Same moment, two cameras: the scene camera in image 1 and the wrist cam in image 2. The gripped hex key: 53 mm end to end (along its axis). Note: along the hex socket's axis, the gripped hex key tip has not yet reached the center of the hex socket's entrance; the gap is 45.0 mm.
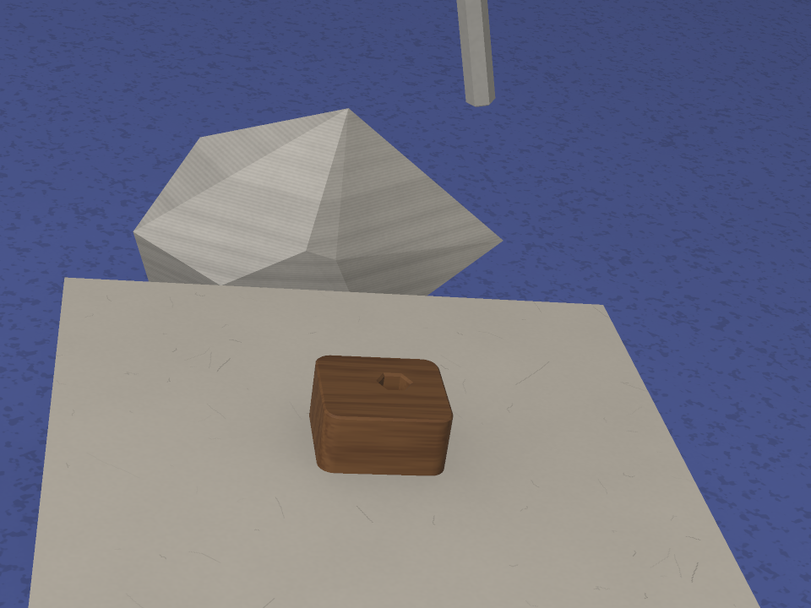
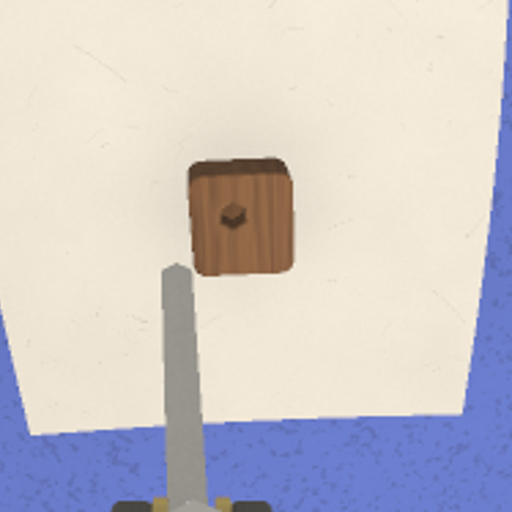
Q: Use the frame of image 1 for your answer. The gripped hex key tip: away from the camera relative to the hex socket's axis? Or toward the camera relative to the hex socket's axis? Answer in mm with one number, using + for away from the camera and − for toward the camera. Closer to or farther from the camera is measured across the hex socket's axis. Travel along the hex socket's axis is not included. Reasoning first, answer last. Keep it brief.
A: Image 1: leading end at [480, 101], hex socket at [394, 381]
Image 2: leading end at [176, 275], hex socket at [232, 216]
Let g be the gap along the axis, d the offset away from image 1's camera, and s the offset to the right in image 1
s ≈ 6.5 mm
In image 1 it looks 44.0 mm out along the axis: 0.86 g + 0.51 d - 0.01 s = 44.0
In image 2 it looks -8.0 mm across the axis (right is positive): -0.95 d + 0.3 s = -8.0
Solving: g = 45.0 mm, d = 10.5 mm
Answer: 10.5
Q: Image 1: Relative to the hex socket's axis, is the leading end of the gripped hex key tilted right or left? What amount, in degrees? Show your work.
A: Leading end at [480, 101]
10 mm back along its center line: [475, 40]
If it were straight, that would be at [491, 39]
The difference has a component of 15.4 px left
At about 6.72 px/mm, that's 15.4 / 6.72 = 2.3 mm
Its tail end leans asin(2.3 / 10) = 13° that way, so its leading end points right
Answer: 13° right
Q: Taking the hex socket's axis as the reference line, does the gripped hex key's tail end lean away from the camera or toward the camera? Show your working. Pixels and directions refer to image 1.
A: If it were straight, the gripped hex key would be seen about 70° from end-on
It's seen about 66° from end-on
Its tail end leans 70 - 66 = 4° toward the camera, so its leading end points away from the camera
Answer: Toward
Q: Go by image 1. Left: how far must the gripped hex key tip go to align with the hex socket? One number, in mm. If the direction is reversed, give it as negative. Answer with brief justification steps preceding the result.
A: Leading end at [480, 101], hex socket at [394, 381]
Gap along the axis ≈ 45.0 mm
Pushed straight in, it lands at [439, 356]
Its miss has a component of 39.9 px right
Scale that way ≈ 6.15 px/mm
Offset = 39.9 / 6.15 = 6.5 mm
Answer: 6.5
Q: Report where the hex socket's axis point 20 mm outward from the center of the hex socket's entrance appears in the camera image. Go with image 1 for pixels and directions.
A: [411, 270]
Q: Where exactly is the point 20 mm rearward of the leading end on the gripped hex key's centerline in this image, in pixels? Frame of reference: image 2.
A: [181, 385]
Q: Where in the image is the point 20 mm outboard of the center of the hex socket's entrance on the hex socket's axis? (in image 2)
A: [238, 257]
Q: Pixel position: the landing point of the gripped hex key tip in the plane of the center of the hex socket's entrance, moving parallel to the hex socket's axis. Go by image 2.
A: [180, 175]
